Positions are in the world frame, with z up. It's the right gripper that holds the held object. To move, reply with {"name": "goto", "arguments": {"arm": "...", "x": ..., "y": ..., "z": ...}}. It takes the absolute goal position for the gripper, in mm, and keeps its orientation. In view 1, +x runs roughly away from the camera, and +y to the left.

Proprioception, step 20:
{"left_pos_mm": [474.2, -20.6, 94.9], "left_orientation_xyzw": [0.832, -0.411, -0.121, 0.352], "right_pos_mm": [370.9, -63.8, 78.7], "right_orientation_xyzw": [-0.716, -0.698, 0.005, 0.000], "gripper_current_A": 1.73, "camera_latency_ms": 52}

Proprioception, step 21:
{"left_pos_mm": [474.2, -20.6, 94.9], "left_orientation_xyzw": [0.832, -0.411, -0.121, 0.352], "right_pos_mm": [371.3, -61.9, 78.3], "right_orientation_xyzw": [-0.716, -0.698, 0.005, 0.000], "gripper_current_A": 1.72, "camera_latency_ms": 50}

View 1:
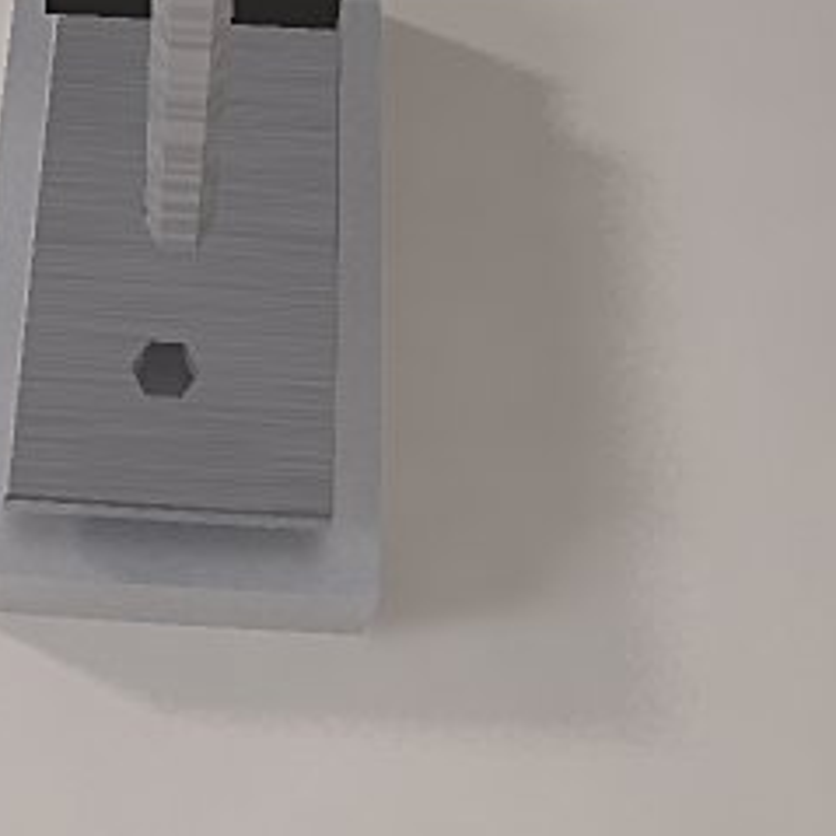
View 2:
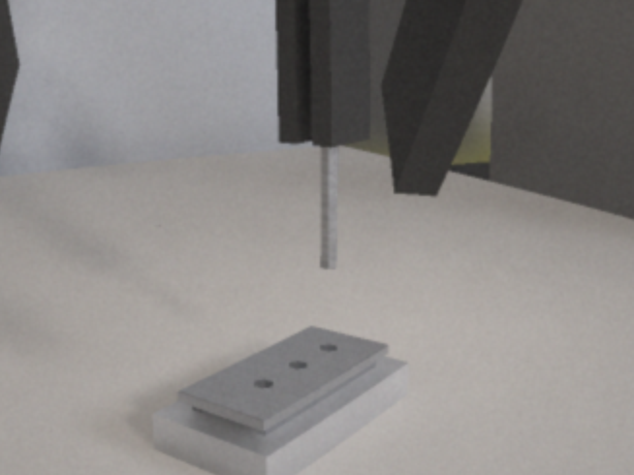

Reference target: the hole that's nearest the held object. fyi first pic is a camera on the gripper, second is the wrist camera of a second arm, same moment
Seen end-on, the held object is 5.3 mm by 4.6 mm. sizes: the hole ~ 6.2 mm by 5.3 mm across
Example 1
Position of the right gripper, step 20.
[370.9, -63.8, 78.7]
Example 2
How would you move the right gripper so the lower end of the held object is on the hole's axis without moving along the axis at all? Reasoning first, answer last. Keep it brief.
Now at [371.3, -61.9, 78.3]
Move by [-0.5, 0.4, 0.0]
x: 371.3 - 0.5 = 370.8
y: -61.9 + 0.4 = -61.5
z: 78.3 + 0.0 = 78.3
Final answer: {"name": "goto", "arguments": {"arm": "right", "x": 370.8, "y": -61.5, "z": 78.3}}
